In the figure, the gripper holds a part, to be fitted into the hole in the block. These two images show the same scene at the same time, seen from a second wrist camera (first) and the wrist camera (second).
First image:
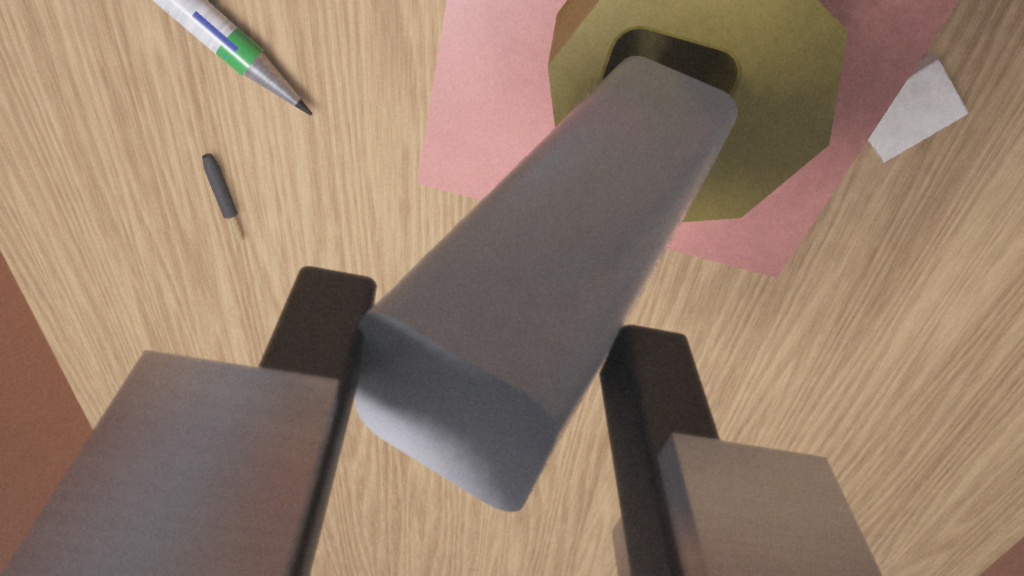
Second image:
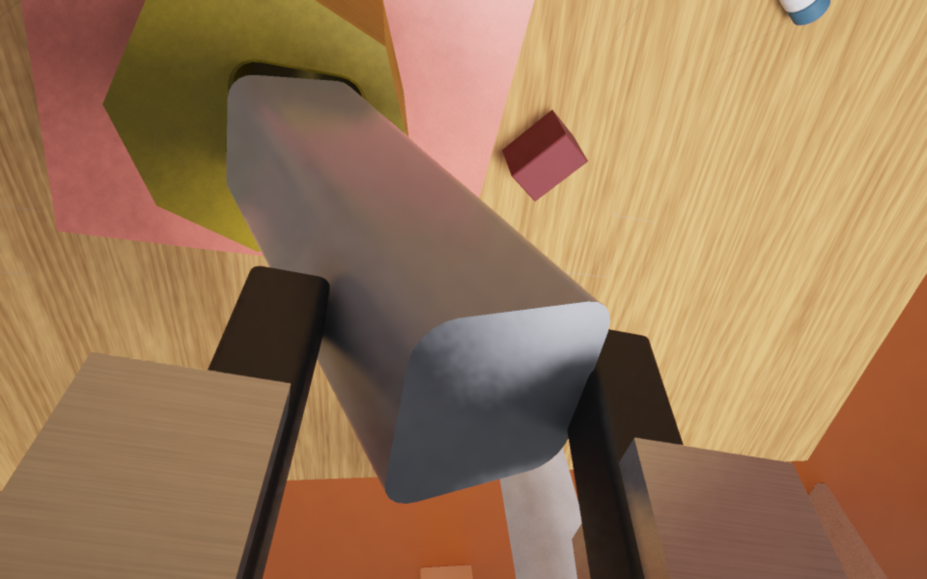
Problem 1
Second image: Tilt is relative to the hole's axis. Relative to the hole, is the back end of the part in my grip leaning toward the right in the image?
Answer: Yes
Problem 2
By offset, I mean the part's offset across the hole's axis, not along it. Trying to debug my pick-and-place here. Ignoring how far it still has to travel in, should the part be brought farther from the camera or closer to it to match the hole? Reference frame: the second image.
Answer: Farther
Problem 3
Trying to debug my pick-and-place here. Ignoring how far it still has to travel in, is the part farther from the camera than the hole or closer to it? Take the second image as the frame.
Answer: Closer
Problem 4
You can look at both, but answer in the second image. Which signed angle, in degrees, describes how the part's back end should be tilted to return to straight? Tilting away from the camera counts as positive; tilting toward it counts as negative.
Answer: +9°
